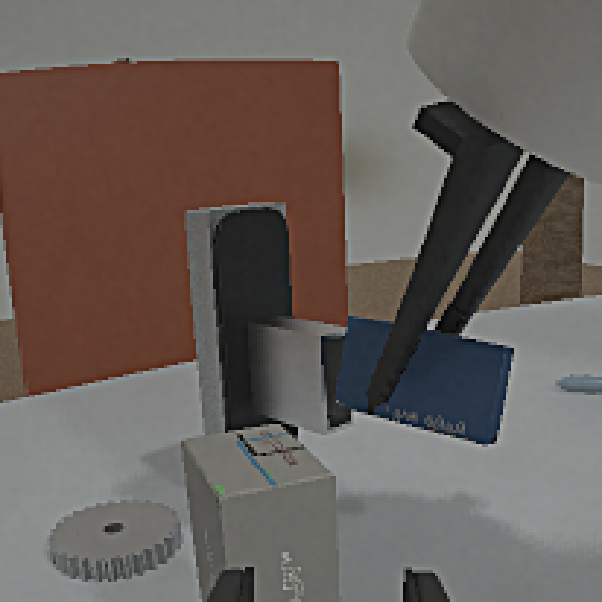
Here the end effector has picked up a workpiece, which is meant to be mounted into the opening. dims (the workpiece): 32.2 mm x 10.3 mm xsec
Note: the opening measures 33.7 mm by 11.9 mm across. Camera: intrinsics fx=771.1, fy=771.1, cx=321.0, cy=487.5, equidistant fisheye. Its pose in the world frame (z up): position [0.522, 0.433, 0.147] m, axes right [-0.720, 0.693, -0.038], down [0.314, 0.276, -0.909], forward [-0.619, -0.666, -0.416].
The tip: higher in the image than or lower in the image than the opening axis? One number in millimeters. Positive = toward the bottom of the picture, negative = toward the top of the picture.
-8.4

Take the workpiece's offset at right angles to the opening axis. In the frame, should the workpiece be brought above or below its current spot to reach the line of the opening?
Below

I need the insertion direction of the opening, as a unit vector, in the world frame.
[0.00, -1.00, 0.00]

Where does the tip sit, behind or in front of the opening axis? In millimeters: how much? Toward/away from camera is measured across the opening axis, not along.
In front, 4.8 mm

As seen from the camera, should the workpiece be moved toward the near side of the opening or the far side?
far

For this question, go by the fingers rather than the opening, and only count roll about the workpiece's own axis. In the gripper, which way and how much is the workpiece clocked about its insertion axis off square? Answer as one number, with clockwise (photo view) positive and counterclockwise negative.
26°

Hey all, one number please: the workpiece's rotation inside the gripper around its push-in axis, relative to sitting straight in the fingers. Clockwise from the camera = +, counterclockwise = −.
26°

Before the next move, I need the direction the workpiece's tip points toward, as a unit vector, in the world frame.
[0.22, -0.97, 0.08]

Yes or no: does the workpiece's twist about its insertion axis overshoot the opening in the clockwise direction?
Yes

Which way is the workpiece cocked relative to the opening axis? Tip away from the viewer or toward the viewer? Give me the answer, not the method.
Toward

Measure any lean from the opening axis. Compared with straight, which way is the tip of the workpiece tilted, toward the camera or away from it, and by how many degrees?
Toward the camera, 13°
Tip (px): [347, 360]
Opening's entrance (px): [338, 382]
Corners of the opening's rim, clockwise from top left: [325, 340], [348, 334], [350, 421], [328, 429]
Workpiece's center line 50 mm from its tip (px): [477, 390]
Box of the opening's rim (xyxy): [325, 334, 350, 429]
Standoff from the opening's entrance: 6.5 mm
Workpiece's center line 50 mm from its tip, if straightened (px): [461, 387]
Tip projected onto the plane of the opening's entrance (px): [335, 357]
